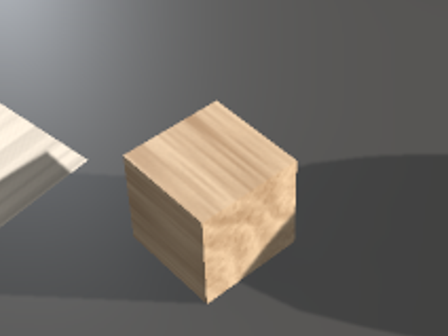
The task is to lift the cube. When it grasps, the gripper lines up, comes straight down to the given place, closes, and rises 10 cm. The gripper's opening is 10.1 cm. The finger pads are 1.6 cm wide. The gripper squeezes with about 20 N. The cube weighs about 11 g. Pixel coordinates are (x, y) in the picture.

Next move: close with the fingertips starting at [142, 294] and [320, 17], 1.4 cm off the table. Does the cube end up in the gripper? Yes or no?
Yes
